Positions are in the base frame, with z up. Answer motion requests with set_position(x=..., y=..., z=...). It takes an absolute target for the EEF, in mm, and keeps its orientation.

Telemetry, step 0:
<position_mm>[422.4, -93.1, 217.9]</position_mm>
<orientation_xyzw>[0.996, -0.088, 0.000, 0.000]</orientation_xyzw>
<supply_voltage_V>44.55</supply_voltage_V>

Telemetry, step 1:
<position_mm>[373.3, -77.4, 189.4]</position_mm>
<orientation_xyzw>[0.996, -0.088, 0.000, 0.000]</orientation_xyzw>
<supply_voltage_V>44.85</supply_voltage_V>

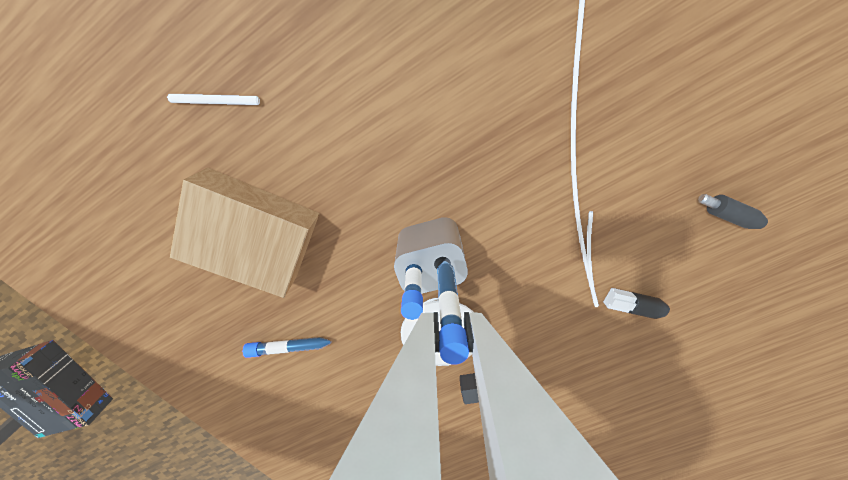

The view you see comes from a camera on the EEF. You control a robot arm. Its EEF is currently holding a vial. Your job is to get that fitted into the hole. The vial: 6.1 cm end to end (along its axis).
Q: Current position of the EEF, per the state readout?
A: [373.3, -77.4, 189.4]

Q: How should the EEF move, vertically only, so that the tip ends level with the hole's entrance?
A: set_position(x=373.3, y=-77.4, z=177.8)

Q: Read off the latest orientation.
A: [0.996, -0.088, 0.000, 0.000]
